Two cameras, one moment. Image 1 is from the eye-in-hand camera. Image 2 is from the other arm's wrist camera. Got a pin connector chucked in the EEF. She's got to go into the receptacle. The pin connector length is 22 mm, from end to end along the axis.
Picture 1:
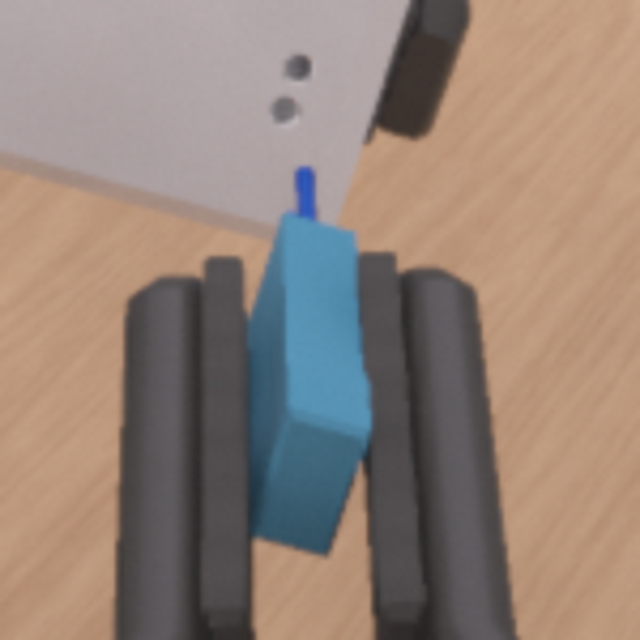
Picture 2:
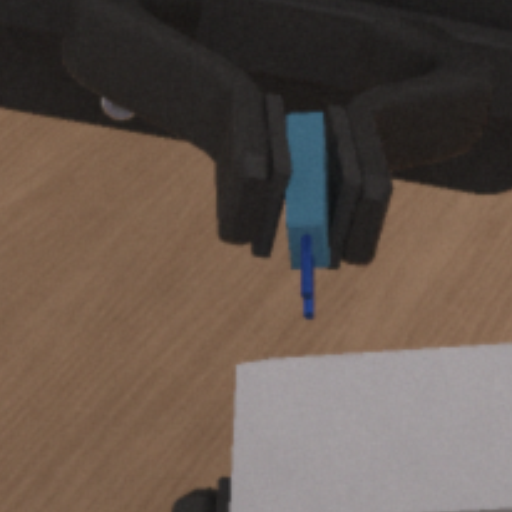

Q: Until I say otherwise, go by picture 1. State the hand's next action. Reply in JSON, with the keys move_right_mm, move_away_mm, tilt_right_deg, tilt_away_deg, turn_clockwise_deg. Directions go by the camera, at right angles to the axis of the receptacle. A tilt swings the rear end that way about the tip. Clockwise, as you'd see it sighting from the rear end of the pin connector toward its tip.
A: {"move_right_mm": -0.1, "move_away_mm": 0.0, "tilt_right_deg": 0, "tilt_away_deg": 0, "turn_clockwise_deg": 0}
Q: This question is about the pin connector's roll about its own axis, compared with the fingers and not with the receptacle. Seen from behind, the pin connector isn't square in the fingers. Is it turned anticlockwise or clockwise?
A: clockwise
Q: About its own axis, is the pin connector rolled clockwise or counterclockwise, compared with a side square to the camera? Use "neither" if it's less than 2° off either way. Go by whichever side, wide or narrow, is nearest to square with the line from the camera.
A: Clockwise
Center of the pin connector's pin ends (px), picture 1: (297, 197)
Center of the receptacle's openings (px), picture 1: (291, 90)
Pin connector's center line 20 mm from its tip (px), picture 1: (307, 452)
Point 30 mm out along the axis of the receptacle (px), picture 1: (305, 435)
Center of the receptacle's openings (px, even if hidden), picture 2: (309, 410)
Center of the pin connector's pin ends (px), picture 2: (308, 306)
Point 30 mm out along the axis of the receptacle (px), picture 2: (308, 155)
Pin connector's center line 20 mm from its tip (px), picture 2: (307, 150)
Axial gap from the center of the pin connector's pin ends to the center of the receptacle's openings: 10.9 mm
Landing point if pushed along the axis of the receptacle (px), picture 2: (308, 410)
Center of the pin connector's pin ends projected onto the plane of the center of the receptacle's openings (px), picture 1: (293, 90)
